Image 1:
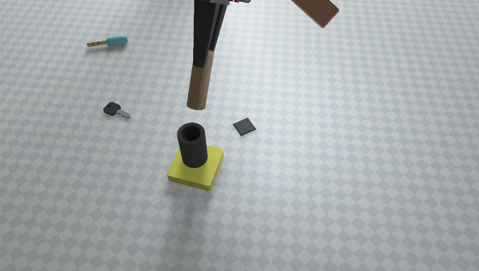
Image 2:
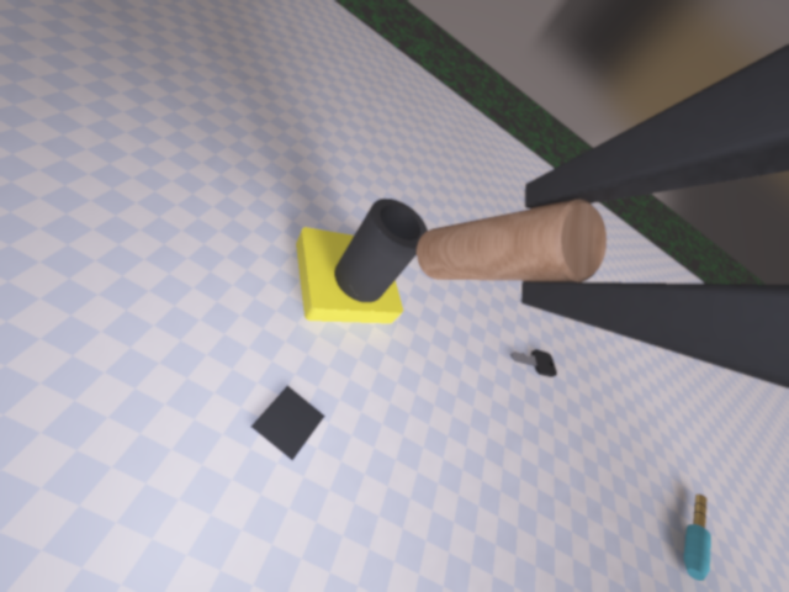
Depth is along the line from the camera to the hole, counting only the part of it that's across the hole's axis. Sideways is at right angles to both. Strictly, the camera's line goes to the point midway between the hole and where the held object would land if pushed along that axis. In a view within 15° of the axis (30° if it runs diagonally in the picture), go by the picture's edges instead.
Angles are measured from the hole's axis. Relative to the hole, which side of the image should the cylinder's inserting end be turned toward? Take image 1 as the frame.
Right

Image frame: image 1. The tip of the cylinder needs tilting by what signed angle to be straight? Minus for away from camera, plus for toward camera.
-31°

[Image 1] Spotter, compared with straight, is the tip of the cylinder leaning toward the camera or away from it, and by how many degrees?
Toward the camera, 31°

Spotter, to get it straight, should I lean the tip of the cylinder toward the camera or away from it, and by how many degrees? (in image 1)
Away from the camera, 31°

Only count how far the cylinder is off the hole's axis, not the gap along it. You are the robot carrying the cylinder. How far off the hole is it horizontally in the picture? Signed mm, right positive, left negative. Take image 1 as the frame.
+9.2 mm

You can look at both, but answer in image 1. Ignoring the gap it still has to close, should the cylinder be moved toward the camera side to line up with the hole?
Yes
